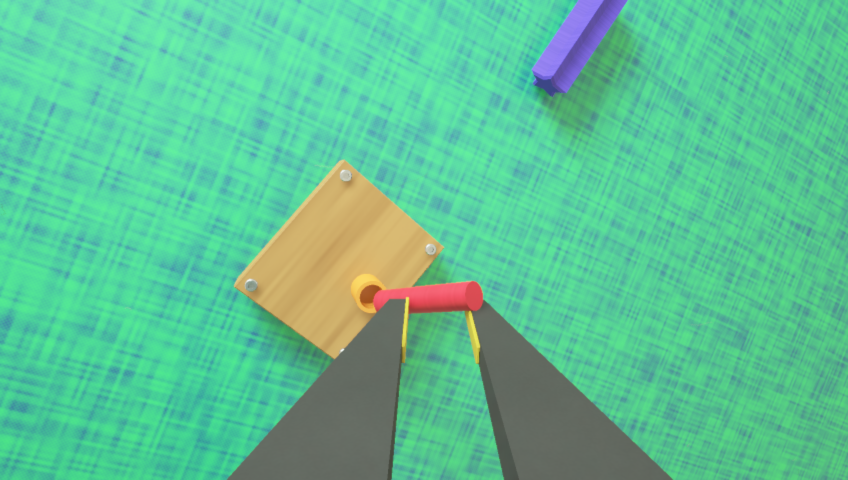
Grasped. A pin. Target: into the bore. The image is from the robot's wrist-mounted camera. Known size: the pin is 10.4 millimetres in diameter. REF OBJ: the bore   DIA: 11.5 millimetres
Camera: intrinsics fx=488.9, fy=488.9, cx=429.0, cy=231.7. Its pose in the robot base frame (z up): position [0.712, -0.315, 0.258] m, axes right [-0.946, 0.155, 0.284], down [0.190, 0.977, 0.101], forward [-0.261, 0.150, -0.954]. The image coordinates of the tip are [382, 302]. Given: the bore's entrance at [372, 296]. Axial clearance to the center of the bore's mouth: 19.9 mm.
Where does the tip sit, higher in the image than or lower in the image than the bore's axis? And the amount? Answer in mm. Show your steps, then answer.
Tip at [382, 302], bore at [372, 296]
Gap along the axis ≈ 19.9 mm
Pushed straight in, it lands at [374, 292]
Its miss has a component of 4.6 px toward the top of the picture
Scale that way ≈ 2.14 px/mm
Offset = 4.6 / 2.14 = 2.1 mm
So: 2.1 mm higher

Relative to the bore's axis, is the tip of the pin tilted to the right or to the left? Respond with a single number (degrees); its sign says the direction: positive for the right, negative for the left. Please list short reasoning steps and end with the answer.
Tip at [382, 302]
30 mm back along its center line: [436, 298]
If it were straight, that would be at [398, 322]
The difference has a component of 41.2 px to the right
At about 2.62 px/mm, that's 41.2 / 2.62 = 15.7 mm
Its back end leans asin(15.7 / 30) = 32° that way, so its tip points to the left
So: -32

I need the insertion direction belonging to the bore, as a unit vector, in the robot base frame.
[0.00, 0.00, -1.00]

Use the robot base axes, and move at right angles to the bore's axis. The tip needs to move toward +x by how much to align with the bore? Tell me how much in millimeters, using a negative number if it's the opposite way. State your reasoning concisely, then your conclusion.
Move to the right ≈ -1.1 mm, along [-0.99, 0.16, 0.00]
Move toward the bottom of the picture ≈ 2.1 mm, along [0.16, 0.99, 0.00]
x: -1.1 × -0.99 + 2.1 × 0.16 = 1.4 mm
So: 1.4

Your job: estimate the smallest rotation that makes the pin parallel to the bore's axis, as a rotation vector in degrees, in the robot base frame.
[-8, 34, 0]

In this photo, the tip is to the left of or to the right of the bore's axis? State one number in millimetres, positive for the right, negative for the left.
1.1

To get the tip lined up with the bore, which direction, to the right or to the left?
Left

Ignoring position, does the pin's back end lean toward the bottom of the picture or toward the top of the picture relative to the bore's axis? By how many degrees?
12 degrees up
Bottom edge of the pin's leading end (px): [384, 314]
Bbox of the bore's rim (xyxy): [359, 284, 384, 309]
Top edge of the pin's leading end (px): [380, 290]
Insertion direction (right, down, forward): [-0.28, -0.10, 0.95]
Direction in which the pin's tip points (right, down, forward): [-0.74, 0.14, 0.66]
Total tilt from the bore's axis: 34 degrees
